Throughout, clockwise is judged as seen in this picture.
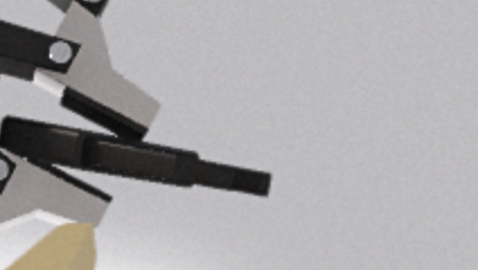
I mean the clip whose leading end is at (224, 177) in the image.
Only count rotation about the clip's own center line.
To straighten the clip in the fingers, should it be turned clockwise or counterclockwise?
Clockwise
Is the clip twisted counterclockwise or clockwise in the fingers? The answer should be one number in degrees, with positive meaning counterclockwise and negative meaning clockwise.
19
